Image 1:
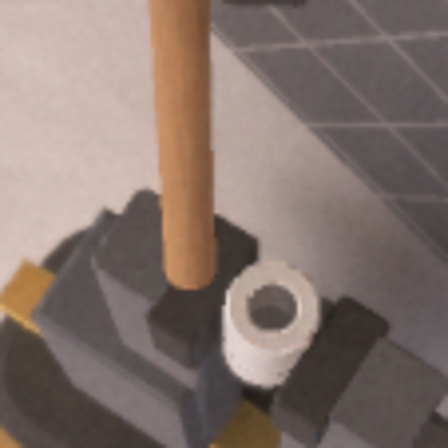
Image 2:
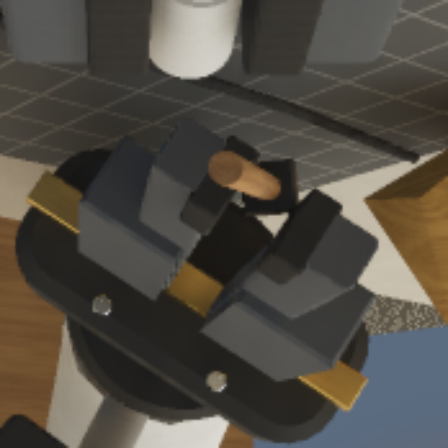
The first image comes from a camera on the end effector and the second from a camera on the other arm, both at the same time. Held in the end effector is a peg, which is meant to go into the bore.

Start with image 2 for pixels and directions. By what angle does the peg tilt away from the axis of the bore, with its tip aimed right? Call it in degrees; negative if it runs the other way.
-9
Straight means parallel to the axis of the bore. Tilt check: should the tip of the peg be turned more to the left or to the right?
right
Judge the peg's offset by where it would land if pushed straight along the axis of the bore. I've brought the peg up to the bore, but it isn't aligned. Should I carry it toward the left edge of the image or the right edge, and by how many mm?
The left edge, 6.7 mm
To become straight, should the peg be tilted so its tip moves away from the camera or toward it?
It should be tilted so its tip moves away from the camera.
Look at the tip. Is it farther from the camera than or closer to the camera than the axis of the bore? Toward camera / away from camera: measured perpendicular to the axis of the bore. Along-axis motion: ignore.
closer
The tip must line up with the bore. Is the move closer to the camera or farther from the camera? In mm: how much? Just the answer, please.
farther, 3.3 mm
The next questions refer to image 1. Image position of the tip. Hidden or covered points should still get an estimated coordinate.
(190, 269)
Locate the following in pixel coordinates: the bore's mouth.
(273, 307)
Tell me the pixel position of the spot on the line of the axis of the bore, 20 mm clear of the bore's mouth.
(281, 266)
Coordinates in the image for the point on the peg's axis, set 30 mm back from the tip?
(179, 17)
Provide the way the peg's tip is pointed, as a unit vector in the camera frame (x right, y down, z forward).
[0.11, 0.59, 0.80]
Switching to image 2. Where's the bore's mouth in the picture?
(188, 41)
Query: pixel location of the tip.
(225, 167)
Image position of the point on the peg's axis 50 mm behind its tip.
(266, 186)
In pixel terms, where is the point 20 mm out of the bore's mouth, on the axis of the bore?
(176, 126)
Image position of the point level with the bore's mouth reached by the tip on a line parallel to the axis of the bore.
(248, 81)
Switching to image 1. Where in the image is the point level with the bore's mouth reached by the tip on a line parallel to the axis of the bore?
(193, 313)
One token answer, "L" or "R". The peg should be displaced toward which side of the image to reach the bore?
R
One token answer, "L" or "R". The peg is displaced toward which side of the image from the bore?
L
